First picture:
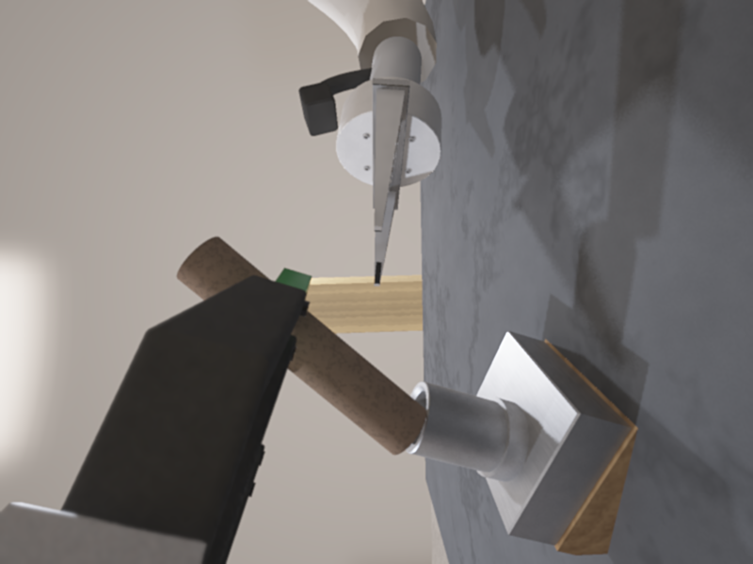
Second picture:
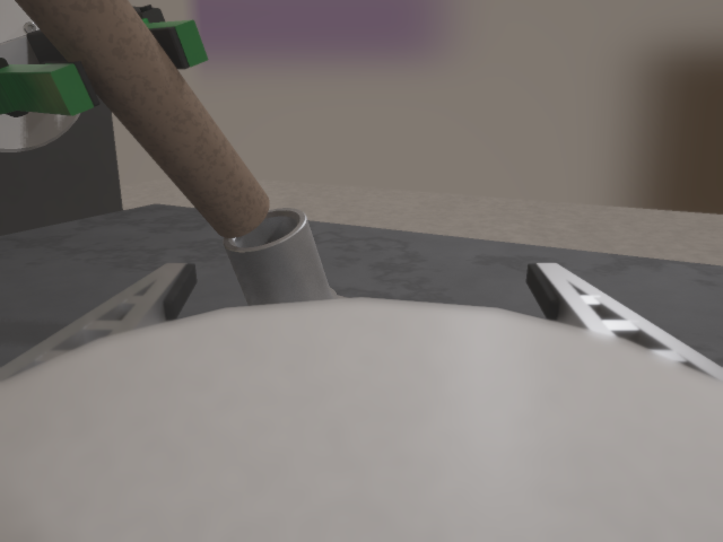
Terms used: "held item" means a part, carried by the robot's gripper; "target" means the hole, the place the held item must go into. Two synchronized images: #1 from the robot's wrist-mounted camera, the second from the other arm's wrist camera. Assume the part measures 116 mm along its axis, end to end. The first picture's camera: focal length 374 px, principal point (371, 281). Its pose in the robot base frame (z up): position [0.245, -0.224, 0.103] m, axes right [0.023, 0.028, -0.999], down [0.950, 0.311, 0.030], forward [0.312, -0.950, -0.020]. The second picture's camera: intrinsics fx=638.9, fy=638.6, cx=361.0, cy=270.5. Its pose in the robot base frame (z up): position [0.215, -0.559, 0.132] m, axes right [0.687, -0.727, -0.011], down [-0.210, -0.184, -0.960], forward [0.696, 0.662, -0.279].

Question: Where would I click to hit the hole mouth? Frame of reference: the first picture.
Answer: (414, 415)
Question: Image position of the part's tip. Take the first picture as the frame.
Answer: (408, 430)
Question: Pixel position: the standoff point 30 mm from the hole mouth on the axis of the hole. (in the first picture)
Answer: (353, 399)
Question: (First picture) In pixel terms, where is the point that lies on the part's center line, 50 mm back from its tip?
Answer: (320, 357)
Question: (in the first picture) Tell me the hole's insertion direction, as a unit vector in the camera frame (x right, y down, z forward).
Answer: [0.95, 0.29, 0.12]
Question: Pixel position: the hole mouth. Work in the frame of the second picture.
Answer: (264, 228)
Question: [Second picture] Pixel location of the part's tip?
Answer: (241, 212)
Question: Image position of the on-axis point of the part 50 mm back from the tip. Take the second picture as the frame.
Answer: (166, 118)
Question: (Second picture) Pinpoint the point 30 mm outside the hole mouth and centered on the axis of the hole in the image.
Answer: (237, 154)
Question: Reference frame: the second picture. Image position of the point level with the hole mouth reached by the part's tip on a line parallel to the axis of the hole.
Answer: (245, 224)
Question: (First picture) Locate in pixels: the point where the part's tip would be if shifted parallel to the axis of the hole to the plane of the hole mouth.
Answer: (418, 433)
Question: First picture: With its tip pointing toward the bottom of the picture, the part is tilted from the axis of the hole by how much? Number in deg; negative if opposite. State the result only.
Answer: 23
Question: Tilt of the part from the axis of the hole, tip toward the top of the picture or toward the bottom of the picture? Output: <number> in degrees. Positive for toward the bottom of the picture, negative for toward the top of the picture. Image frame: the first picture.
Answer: 23
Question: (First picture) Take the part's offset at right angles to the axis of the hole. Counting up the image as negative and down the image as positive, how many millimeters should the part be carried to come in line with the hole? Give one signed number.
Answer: -7 mm
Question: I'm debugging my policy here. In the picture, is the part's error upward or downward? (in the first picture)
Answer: Downward
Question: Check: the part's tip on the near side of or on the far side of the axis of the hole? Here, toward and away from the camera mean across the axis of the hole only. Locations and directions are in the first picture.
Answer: Near side
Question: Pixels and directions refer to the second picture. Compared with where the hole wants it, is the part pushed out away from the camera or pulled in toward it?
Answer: Pushed out
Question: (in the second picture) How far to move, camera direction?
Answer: 10 mm toward the camera.
